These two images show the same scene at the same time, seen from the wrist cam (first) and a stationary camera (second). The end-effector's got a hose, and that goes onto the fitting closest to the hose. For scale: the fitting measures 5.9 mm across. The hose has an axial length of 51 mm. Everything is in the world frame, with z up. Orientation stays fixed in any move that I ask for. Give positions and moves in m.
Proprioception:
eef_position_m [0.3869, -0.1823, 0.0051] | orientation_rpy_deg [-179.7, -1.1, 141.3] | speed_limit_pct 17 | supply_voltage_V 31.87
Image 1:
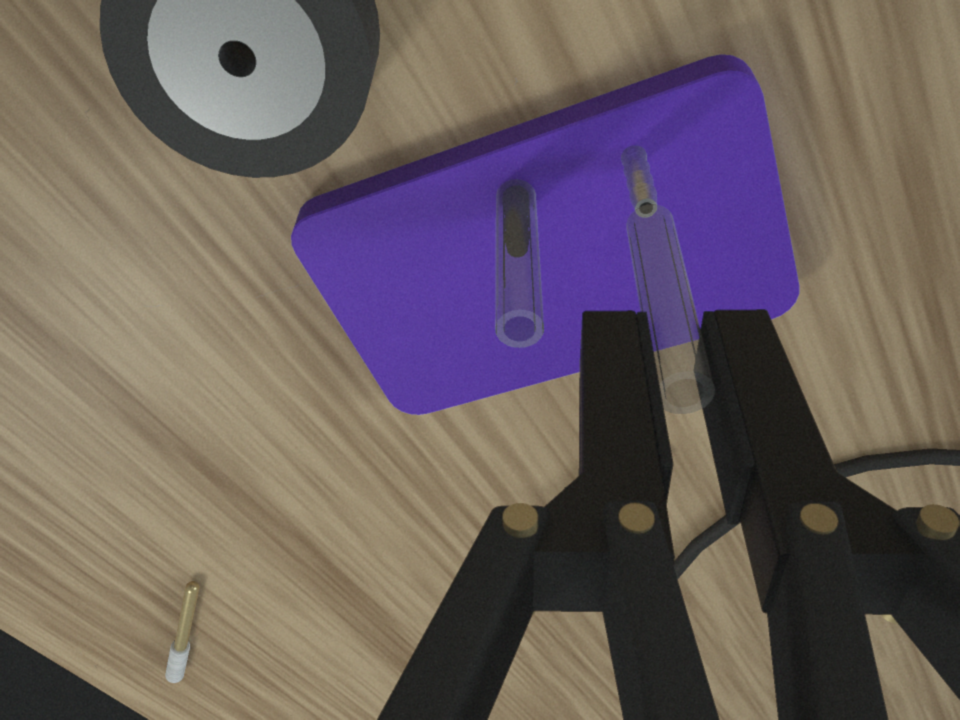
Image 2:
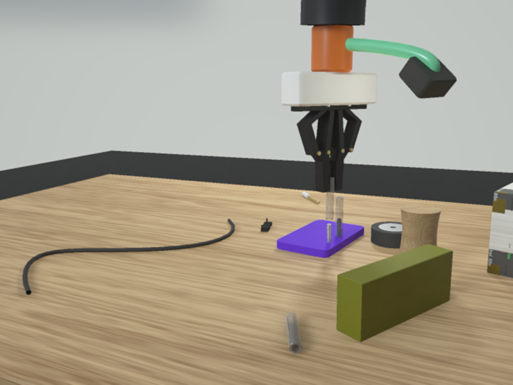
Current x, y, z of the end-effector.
[0.3869, -0.1823, 0.0051]

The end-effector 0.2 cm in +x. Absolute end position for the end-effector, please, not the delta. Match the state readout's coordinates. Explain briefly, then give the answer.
Now at [0.3869, -0.1823, 0.0051]
Move by [0.0020, 0.0000, 0.0000]
x: 0.3869 + 0.0020 = 0.3889
y: -0.1823 + 0.0000 = -0.1823
z: 0.0051 + 0.0000 = 0.0051
Final answer: [0.3889, -0.1823, 0.0051]

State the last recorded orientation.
[-179.7, -1.1, 141.3]
